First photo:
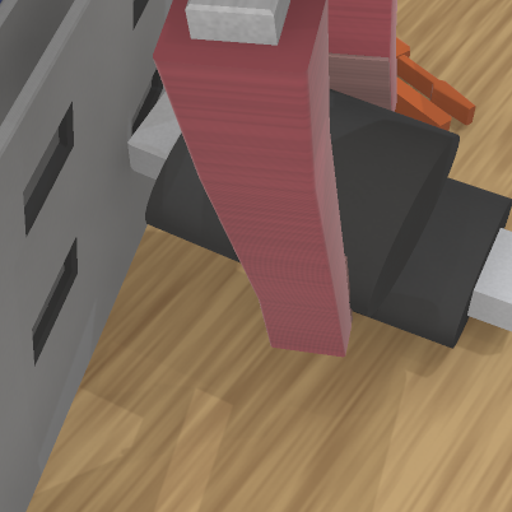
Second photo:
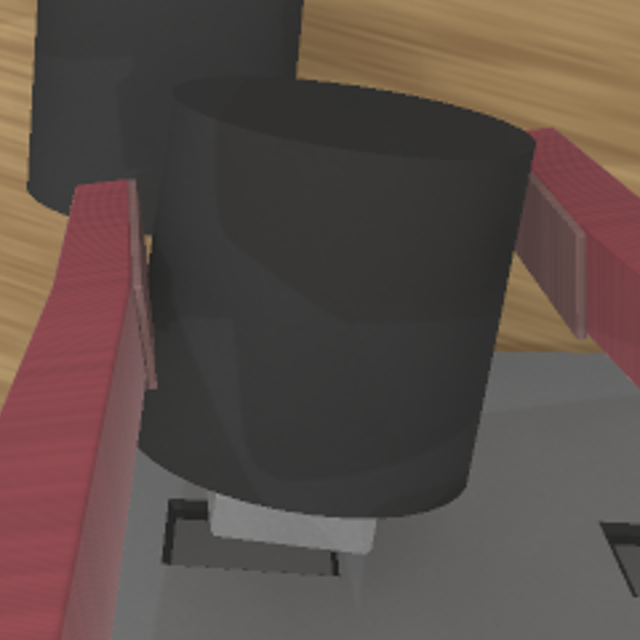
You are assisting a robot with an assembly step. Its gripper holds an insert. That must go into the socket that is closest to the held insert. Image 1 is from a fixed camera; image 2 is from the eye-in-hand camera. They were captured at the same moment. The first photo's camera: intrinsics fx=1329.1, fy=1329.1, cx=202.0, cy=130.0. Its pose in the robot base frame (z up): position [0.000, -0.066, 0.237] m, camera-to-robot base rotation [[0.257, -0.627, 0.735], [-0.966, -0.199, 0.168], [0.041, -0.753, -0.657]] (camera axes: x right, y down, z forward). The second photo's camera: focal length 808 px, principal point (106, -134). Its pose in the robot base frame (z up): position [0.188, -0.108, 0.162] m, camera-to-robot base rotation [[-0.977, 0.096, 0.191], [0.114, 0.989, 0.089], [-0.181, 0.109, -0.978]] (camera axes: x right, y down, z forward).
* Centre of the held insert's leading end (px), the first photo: (153, 121)
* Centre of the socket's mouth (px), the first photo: (148, 103)
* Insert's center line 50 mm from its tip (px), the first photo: (384, 210)
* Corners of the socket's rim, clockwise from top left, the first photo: (162, 57), (162, 87), (133, 150), (133, 119)
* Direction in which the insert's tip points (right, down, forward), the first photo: [-0.88, -0.34, 0.34]
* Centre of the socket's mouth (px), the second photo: (248, 535)
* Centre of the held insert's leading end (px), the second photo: (283, 517)
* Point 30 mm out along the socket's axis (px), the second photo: (225, 322)
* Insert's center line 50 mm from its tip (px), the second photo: (343, 162)
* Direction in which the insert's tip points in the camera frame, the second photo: [-0.12, 0.98, 0.14]
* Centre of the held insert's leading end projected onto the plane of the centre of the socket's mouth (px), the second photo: (285, 535)
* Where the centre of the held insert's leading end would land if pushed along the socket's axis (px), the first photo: (141, 118)
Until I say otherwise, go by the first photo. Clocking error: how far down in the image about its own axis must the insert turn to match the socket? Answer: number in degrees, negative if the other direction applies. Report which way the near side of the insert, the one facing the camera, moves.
-9
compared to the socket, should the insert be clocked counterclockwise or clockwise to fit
clockwise
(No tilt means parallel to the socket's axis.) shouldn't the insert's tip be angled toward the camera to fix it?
yes
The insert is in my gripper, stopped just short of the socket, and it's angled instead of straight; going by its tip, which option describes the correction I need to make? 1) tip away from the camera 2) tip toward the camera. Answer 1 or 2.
2
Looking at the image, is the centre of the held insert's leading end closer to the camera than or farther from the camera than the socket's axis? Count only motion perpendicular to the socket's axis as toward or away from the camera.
Closer
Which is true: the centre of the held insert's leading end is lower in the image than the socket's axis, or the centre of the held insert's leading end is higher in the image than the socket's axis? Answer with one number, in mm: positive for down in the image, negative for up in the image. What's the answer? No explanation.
3.4
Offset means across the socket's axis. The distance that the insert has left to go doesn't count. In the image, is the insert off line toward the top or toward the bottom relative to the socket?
Toward the bottom
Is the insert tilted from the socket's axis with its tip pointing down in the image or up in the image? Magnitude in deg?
Up, 9°
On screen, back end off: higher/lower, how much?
Lower, 9°
